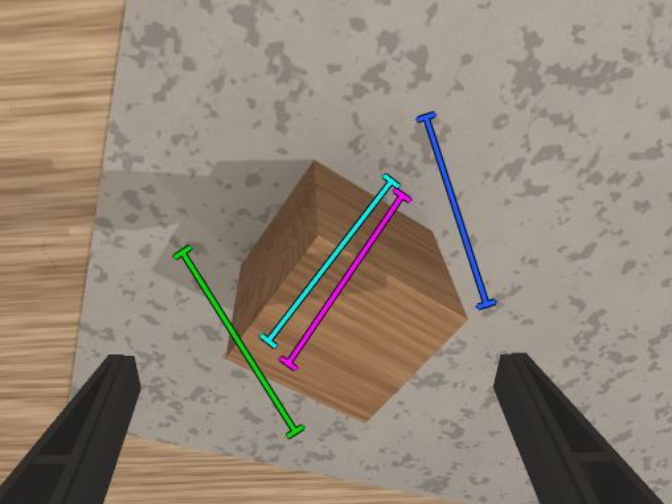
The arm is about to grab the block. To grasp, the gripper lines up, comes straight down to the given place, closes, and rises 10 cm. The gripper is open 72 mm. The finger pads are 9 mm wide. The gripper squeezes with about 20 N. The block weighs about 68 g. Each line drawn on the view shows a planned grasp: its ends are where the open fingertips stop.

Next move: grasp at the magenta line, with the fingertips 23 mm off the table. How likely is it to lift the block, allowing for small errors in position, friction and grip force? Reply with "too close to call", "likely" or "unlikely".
likely
